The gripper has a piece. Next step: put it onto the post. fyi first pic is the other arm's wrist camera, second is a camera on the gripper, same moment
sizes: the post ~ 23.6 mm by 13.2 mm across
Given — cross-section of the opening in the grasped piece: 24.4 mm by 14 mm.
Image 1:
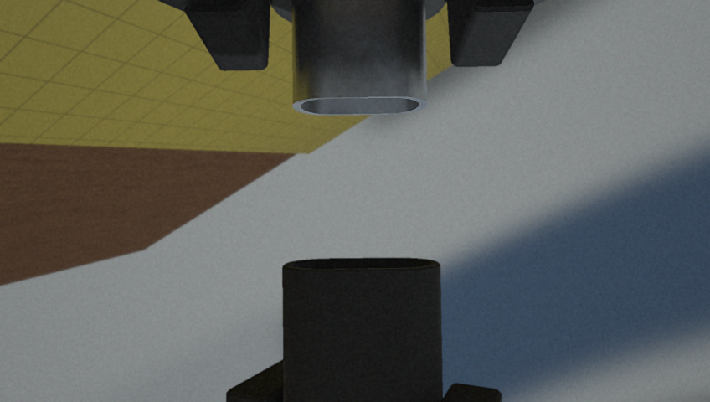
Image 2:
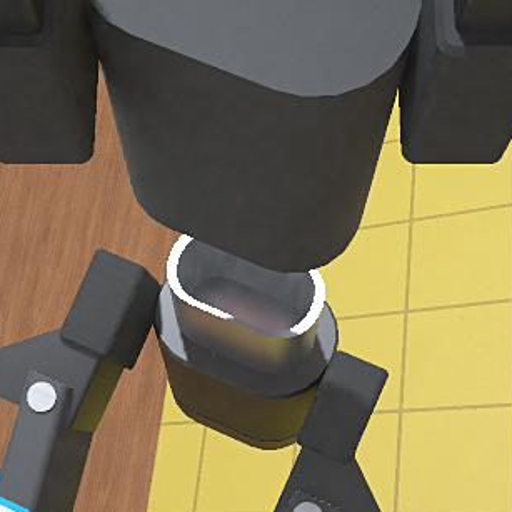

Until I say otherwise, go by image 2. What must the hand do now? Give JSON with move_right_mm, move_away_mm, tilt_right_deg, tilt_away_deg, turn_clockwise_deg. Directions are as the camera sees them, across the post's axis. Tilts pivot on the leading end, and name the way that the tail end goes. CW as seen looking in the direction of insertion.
{"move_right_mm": -0.1, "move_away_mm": 0.1, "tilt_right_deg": 0, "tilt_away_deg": 0, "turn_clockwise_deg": 0}
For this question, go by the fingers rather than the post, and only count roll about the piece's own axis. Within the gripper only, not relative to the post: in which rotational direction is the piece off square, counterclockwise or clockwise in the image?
Clockwise
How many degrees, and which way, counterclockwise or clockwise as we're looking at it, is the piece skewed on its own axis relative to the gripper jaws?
24.1 degrees clockwise
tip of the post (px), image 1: [359, 106]
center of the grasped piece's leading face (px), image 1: [361, 262]
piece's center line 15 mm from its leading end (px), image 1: [362, 348]
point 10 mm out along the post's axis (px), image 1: [360, 163]
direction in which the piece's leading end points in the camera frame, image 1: [-0.01, -1.00, 0.02]
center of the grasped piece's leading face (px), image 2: [246, 186]
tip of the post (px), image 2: [245, 280]
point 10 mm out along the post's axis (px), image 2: [245, 251]
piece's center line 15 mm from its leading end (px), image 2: [246, 110]
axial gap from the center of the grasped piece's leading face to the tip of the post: 28 mm
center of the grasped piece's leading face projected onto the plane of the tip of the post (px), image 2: [245, 280]
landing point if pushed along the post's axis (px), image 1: [359, 106]
